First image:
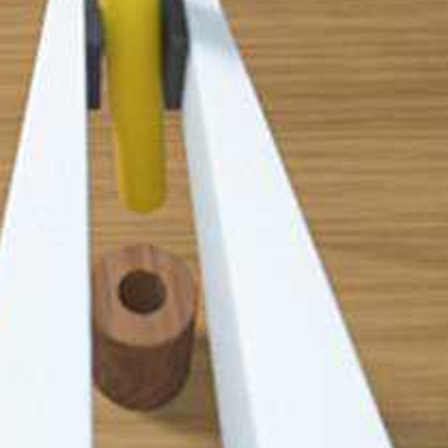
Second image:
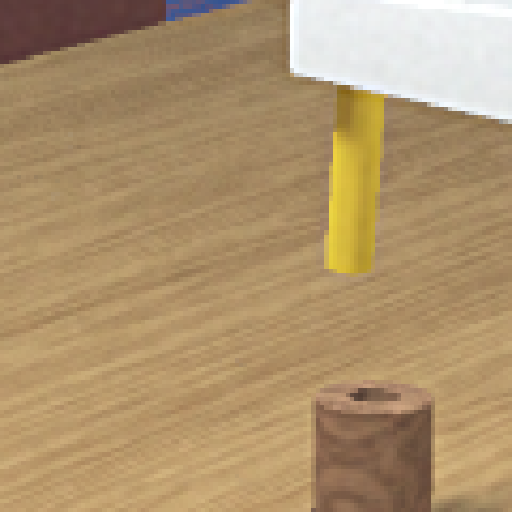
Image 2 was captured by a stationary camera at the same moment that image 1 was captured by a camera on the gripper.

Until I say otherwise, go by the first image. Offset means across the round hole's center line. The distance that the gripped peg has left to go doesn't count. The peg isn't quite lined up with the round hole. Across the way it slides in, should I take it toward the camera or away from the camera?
toward

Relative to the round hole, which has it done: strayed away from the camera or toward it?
away

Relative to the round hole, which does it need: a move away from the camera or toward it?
toward

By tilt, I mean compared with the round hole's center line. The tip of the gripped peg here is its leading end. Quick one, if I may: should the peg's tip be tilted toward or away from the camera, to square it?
Toward

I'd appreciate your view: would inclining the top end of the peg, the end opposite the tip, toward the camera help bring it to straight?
No

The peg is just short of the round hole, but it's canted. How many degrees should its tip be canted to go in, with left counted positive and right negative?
+4°
